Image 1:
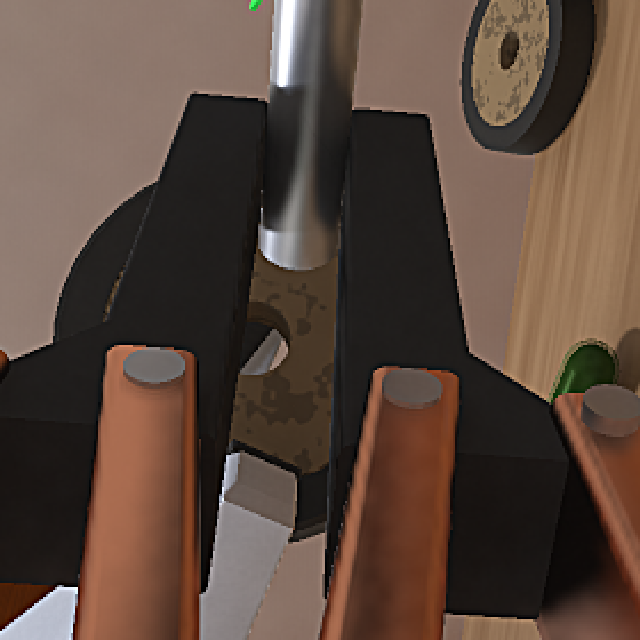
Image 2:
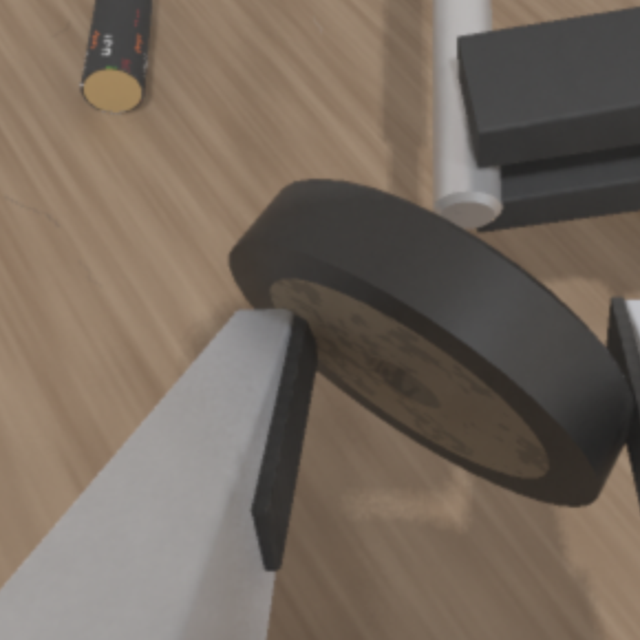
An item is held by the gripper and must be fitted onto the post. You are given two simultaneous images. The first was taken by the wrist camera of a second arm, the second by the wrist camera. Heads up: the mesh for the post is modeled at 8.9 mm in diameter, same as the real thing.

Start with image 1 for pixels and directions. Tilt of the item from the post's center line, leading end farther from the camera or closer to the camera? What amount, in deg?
Closer, 32.6°
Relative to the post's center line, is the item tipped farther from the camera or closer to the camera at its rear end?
Farther
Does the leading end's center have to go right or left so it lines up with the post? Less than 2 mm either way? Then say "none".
Right
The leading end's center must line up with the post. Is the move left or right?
Right
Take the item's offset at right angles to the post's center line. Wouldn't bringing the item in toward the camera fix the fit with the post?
Yes
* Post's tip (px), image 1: [297, 251]
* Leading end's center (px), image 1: [252, 337]
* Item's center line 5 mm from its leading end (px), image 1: [252, 348]
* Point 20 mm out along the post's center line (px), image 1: [286, 380]
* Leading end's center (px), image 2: [448, 316]
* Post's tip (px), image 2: [467, 215]
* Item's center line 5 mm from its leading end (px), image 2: [425, 351]
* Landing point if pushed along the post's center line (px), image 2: [447, 197]
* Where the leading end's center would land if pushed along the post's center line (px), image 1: [258, 234]
